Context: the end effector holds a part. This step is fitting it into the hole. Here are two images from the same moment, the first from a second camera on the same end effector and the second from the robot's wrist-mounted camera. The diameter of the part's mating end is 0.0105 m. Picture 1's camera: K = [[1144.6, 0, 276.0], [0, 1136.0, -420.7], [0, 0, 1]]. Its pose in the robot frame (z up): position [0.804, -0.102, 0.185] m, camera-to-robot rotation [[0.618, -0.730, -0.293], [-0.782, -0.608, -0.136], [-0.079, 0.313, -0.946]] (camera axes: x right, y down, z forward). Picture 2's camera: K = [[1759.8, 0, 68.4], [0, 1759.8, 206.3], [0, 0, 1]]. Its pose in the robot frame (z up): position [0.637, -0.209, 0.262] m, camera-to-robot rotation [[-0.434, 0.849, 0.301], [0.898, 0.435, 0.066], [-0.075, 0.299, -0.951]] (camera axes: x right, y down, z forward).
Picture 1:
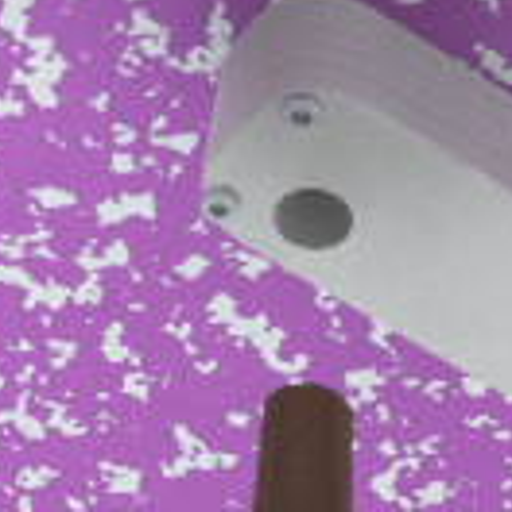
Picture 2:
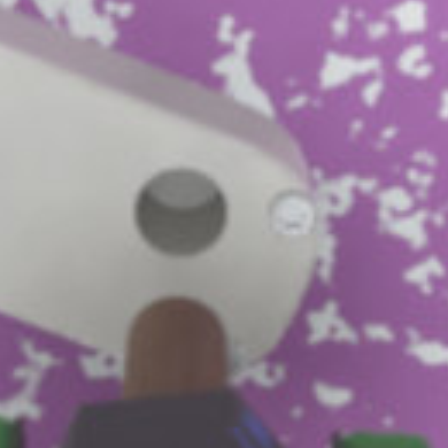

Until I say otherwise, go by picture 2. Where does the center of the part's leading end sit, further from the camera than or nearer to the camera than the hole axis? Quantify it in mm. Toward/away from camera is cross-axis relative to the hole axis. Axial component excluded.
5 mm further
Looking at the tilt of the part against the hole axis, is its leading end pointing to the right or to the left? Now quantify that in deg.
0.5 degrees left
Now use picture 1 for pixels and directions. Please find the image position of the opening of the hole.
(312, 219)
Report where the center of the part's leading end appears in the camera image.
(308, 415)
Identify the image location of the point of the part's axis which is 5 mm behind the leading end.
(305, 461)
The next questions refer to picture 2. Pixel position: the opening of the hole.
(181, 212)
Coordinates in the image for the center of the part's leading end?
(176, 343)
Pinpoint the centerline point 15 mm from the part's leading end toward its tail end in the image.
(175, 402)
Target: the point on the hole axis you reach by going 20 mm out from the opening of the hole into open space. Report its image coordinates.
(178, 268)
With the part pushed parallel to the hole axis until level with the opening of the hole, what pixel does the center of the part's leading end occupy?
(181, 248)
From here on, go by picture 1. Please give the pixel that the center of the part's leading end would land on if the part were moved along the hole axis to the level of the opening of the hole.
(319, 195)
